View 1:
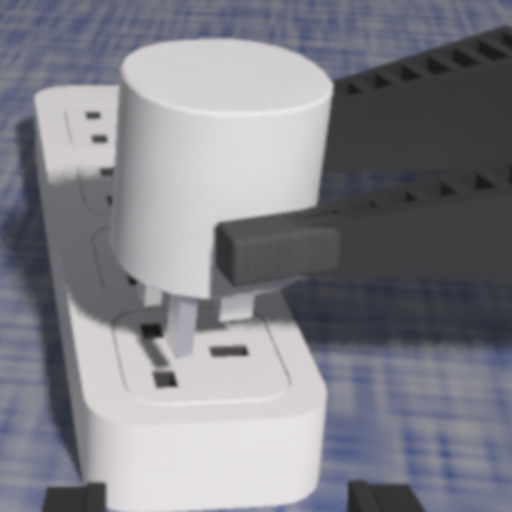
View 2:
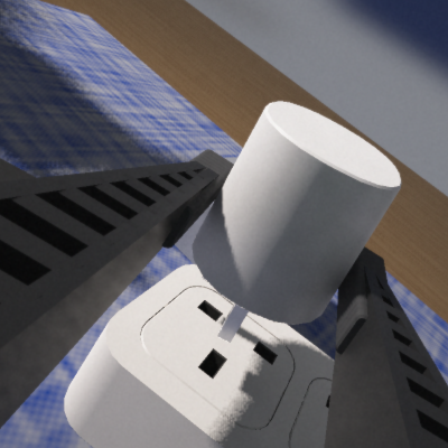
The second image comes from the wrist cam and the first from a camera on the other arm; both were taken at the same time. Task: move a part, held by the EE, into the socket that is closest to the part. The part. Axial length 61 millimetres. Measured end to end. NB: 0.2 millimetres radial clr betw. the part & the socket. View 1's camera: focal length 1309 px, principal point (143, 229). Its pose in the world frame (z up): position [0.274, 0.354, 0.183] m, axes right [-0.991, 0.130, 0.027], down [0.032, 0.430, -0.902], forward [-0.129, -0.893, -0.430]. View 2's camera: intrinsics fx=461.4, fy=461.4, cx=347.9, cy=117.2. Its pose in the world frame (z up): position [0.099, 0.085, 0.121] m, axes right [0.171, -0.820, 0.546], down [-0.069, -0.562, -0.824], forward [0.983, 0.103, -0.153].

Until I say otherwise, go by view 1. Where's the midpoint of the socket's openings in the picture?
(197, 352)
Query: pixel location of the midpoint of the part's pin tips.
(202, 319)
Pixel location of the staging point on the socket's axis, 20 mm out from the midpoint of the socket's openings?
(201, 277)
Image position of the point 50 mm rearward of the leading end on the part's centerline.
(221, 121)
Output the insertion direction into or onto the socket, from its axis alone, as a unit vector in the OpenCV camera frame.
[-0.03, 0.90, 0.43]
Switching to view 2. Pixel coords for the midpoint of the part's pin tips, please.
(234, 315)
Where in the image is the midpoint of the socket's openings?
(224, 348)
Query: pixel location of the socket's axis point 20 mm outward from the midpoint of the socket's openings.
(259, 296)
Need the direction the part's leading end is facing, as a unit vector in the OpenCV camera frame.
[-0.50, 0.85, 0.17]
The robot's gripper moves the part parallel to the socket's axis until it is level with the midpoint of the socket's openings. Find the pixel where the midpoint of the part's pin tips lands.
(216, 342)
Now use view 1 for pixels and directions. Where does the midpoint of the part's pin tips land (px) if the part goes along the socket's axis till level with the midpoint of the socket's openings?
(200, 359)
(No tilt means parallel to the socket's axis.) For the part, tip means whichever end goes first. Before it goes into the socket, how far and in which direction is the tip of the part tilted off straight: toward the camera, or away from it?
3° away from the camera
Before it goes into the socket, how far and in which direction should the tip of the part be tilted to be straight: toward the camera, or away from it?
3° toward the camera
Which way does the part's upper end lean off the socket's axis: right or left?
right
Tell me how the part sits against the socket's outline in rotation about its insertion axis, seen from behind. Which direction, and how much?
Counterclockwise, 10 degrees
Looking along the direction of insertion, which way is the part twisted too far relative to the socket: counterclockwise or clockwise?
counterclockwise
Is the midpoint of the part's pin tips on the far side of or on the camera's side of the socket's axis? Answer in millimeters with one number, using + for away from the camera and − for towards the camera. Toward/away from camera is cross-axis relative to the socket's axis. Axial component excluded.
-3.0
